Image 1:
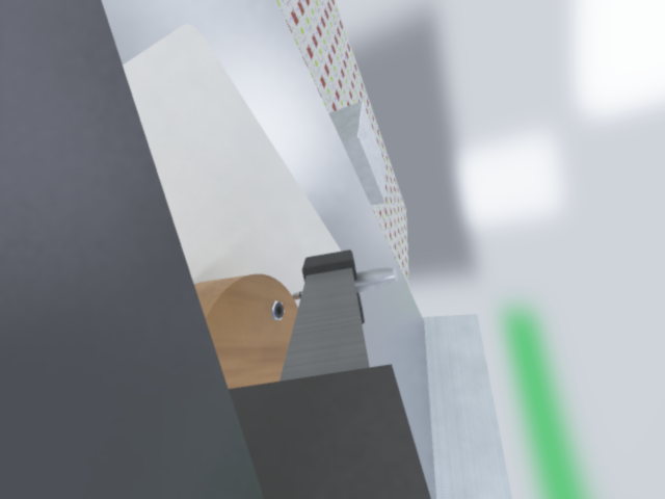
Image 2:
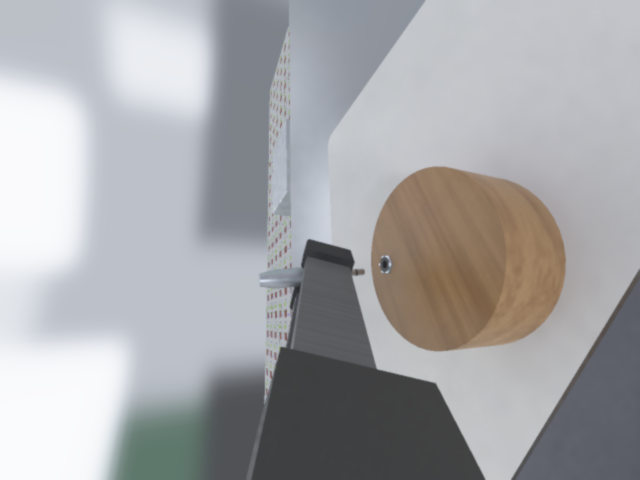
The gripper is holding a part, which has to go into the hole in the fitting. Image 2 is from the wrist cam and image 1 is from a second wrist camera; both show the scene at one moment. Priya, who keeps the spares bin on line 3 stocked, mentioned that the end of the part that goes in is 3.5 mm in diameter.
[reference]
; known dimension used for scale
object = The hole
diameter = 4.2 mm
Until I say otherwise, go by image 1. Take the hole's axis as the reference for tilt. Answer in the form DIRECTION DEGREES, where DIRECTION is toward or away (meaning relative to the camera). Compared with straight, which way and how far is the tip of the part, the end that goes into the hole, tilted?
away 2
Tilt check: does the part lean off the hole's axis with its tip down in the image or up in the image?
down
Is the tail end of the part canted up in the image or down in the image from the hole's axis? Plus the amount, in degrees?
up, 6 degrees
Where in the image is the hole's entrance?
(278, 310)
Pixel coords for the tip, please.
(294, 296)
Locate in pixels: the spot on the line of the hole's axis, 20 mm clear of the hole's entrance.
(314, 307)
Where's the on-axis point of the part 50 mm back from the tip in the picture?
(393, 274)
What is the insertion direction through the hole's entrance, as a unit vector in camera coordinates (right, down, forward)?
[-0.91, 0.16, 0.39]
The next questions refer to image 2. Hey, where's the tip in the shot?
(363, 271)
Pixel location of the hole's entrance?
(384, 264)
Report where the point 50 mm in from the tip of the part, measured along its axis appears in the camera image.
(260, 280)
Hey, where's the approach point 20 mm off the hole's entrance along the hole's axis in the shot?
(348, 263)
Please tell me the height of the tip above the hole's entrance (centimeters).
0.9 cm
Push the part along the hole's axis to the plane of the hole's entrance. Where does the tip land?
(379, 272)
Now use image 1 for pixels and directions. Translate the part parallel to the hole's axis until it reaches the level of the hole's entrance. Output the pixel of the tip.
(278, 298)
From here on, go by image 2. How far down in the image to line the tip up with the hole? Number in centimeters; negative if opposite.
-0.4
